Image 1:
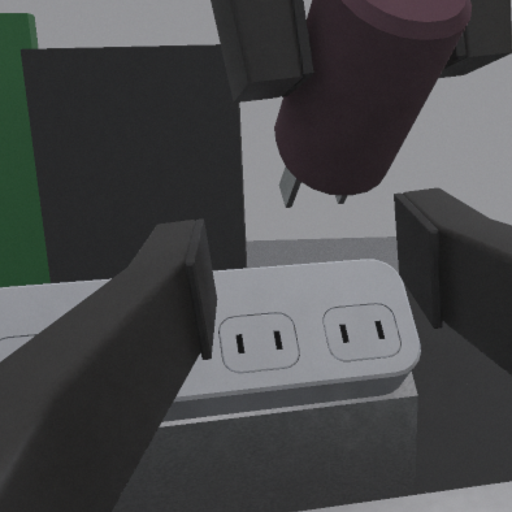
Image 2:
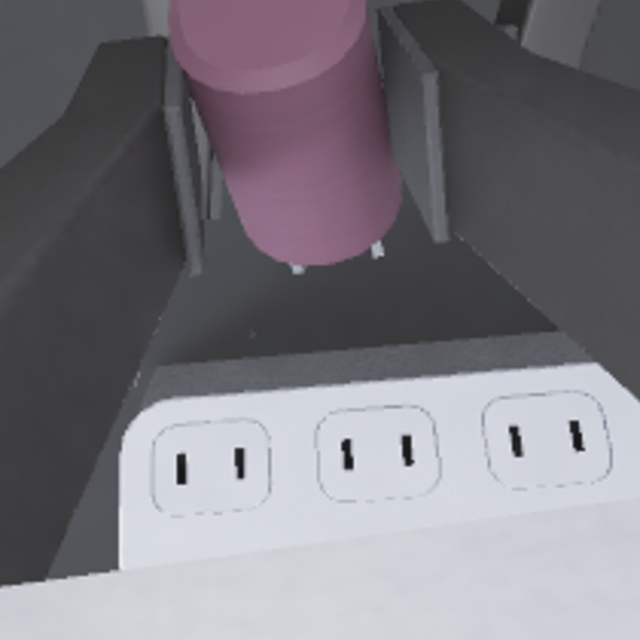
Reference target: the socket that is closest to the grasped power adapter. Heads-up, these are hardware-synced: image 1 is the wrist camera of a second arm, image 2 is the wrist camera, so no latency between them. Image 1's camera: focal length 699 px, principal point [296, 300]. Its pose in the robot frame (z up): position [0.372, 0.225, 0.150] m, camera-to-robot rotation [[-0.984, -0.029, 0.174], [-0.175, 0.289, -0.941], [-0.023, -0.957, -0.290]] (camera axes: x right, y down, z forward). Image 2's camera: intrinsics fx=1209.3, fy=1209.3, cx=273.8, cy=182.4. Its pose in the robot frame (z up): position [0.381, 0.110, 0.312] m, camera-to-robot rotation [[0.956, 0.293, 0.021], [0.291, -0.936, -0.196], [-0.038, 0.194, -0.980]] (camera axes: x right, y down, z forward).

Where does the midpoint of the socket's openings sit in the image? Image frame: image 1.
[259, 341]
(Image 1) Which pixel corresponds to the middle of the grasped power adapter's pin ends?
[311, 195]
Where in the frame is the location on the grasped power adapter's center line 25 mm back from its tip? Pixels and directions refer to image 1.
[342, 119]
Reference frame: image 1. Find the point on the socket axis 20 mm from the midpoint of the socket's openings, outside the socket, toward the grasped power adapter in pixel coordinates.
[265, 314]
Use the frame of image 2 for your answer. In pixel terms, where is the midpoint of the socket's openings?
[377, 452]
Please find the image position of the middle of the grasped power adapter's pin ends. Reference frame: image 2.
[336, 249]
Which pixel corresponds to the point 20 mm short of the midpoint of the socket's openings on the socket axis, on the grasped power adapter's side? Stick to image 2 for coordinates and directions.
[374, 414]
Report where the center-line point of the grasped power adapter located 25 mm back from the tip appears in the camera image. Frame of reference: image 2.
[309, 158]
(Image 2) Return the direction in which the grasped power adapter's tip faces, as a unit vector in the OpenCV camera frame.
[0.19, 0.55, 0.81]
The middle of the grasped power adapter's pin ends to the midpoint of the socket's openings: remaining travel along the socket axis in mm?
82.0 mm
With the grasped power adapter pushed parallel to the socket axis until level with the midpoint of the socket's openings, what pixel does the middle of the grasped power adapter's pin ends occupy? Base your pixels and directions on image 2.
[358, 448]
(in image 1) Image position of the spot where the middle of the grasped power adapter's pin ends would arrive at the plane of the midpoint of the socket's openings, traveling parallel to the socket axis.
[271, 344]
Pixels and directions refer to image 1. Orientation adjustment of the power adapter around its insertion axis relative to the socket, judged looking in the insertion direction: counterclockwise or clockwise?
clockwise
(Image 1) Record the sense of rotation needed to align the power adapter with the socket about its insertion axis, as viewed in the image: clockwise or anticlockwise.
clockwise
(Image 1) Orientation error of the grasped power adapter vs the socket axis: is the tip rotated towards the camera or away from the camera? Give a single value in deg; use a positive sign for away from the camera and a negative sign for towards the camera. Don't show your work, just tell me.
-1.9
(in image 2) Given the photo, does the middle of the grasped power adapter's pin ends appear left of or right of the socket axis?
left
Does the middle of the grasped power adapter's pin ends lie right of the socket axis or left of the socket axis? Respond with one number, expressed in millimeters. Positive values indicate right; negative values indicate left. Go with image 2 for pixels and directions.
-3.8
